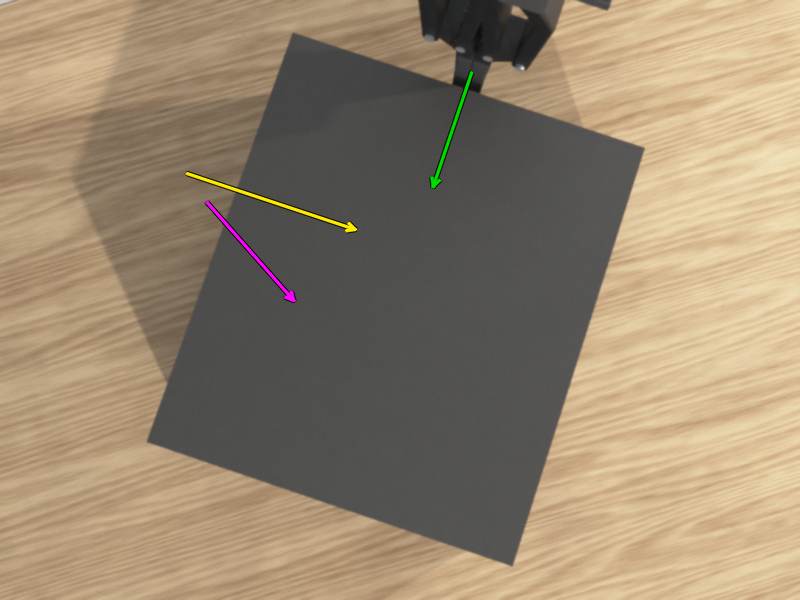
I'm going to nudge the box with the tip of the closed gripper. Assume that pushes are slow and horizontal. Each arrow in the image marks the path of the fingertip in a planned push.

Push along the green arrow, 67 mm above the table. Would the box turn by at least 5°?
No
